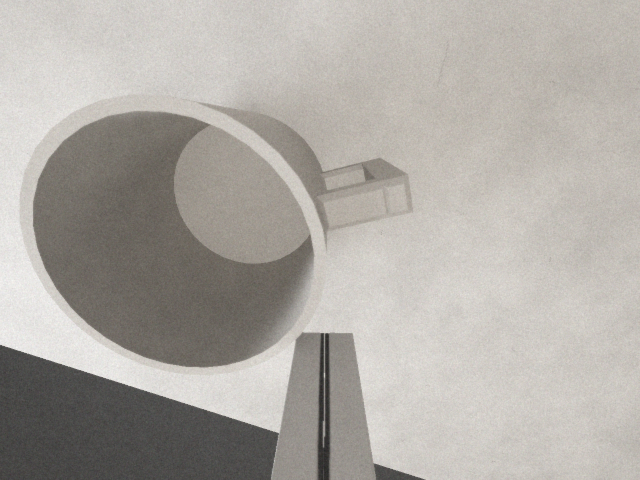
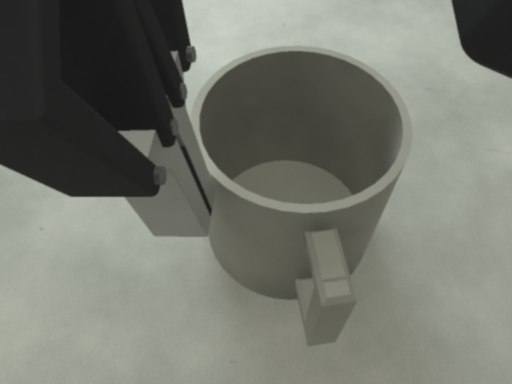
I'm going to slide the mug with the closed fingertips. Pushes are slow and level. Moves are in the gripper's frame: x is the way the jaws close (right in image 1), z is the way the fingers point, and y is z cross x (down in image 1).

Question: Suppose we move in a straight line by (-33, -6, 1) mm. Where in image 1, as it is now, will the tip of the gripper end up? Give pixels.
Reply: (231, 337)

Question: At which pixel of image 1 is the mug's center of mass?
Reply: (242, 210)

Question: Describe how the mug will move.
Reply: It slides, and turns clockwise by about 25° (seen from above).
